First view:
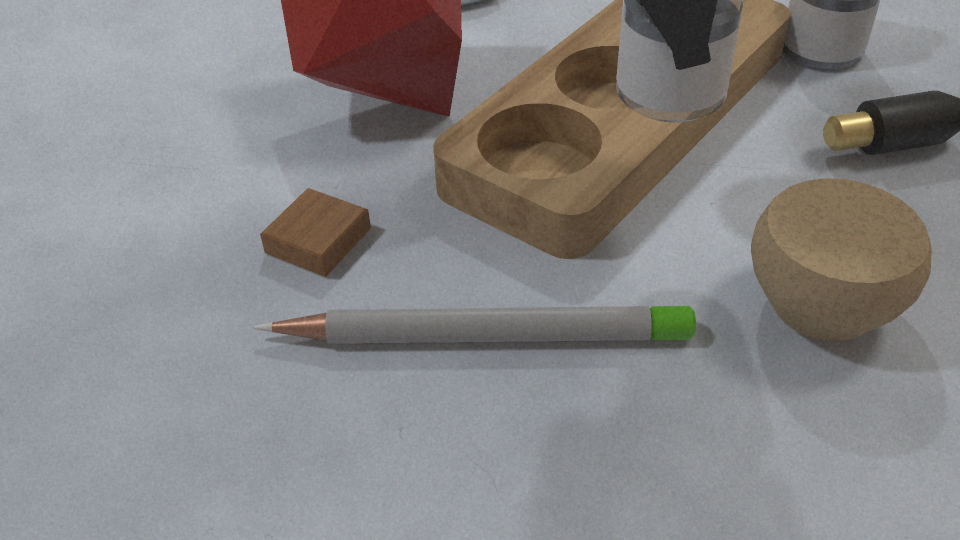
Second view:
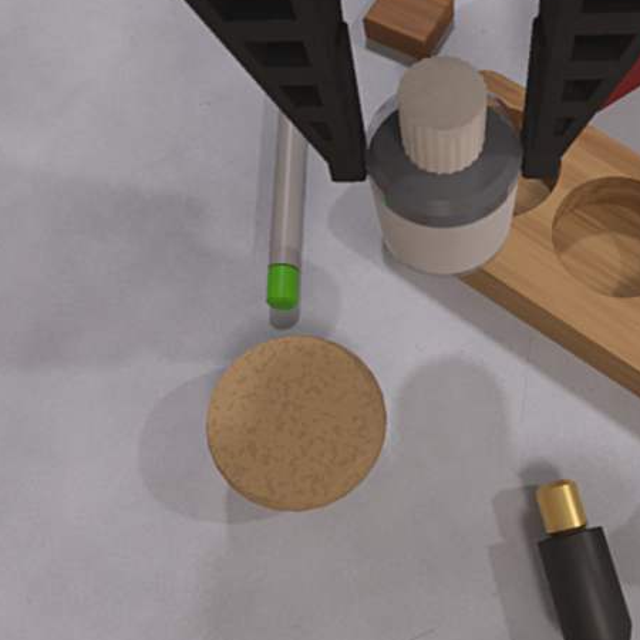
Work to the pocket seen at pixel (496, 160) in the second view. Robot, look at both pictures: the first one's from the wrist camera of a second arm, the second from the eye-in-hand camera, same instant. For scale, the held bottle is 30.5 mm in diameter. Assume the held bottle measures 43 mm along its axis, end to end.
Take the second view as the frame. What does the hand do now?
Shift the held bottle 13 mm right and 37 mm away from the camera. Then push it straight in.

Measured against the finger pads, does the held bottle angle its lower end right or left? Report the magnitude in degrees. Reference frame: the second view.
0 deg
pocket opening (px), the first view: (539, 139)
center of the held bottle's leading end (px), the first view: (670, 94)
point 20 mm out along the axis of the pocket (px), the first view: (540, 85)
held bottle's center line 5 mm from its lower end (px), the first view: (672, 79)
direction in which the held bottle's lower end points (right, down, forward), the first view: [0.03, 0.71, 0.70]
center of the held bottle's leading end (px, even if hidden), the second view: (445, 223)
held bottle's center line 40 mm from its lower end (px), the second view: (442, 106)
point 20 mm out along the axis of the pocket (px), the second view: (501, 114)
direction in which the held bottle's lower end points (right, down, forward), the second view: [0.01, 0.27, 0.96]
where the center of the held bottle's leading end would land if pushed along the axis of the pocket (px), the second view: (447, 271)
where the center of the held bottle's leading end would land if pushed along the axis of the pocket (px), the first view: (660, 169)
